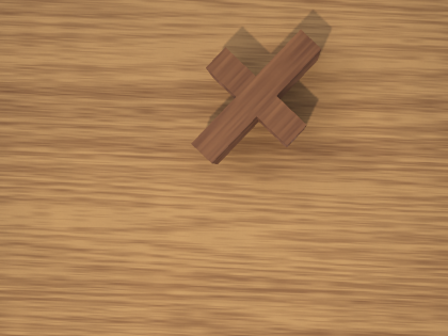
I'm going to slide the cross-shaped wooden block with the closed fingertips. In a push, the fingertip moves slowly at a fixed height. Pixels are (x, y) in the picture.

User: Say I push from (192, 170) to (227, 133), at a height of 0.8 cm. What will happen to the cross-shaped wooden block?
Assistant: It slides along with almost no turn.
